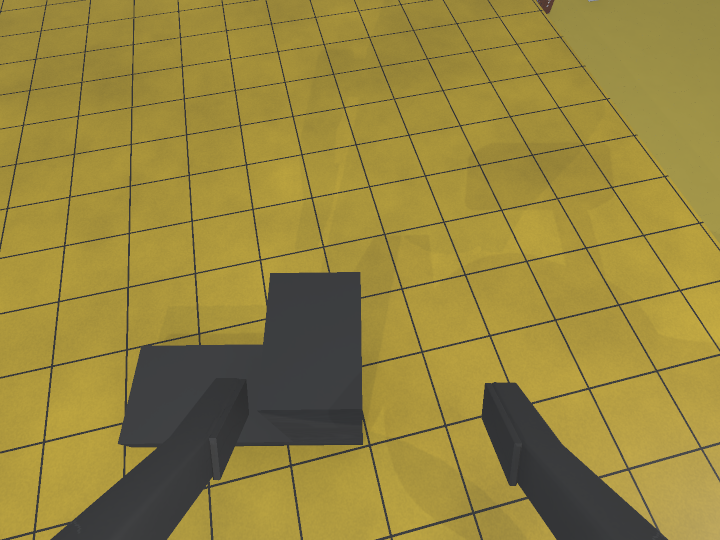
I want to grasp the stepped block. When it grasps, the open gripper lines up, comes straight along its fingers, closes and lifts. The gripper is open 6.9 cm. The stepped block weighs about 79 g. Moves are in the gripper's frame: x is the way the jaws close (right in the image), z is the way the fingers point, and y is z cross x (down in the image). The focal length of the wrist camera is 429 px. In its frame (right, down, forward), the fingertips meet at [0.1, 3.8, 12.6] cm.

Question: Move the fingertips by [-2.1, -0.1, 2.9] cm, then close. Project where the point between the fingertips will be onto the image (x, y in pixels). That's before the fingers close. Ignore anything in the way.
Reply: [306, 348]

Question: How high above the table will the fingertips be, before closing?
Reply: 2.5 cm

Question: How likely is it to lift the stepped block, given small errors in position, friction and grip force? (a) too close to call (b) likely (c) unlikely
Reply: b

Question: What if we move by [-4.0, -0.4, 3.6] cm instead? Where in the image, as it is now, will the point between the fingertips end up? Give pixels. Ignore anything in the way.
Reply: [258, 332]

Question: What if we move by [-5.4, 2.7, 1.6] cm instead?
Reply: [210, 438]

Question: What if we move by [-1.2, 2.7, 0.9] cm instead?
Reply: [328, 453]

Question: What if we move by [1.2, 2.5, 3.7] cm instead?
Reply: [395, 400]
